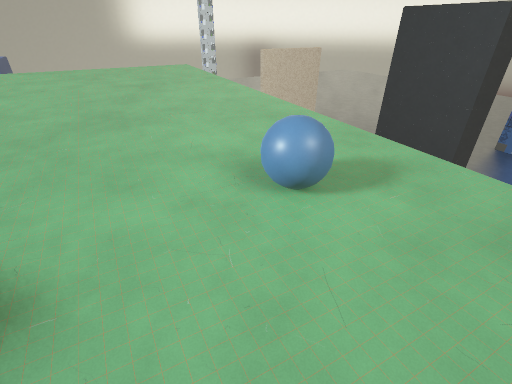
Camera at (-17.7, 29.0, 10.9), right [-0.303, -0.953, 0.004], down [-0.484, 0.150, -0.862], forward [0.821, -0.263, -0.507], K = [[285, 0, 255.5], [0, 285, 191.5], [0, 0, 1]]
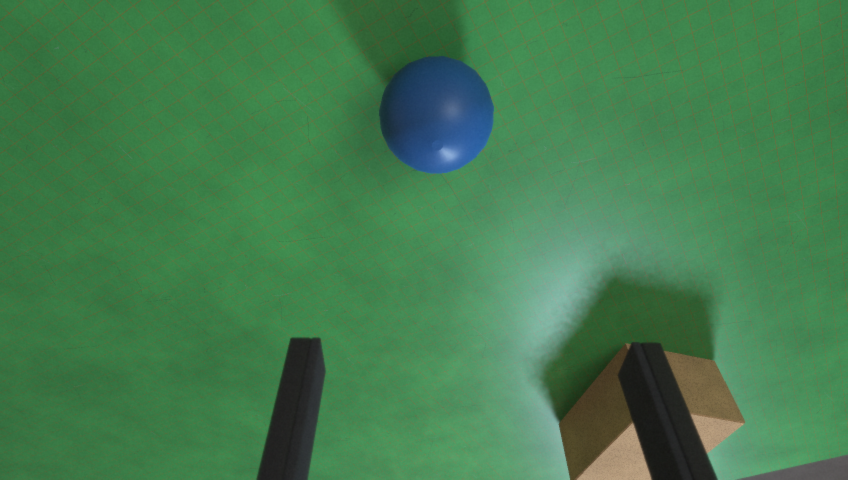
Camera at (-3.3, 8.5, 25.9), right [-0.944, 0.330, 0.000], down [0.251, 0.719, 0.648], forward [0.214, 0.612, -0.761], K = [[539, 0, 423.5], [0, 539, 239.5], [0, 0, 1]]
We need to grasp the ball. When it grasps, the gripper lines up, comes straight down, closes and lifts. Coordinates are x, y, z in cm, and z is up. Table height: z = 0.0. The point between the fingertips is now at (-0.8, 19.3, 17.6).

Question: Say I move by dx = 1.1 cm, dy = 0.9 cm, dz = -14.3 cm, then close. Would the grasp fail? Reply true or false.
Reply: false
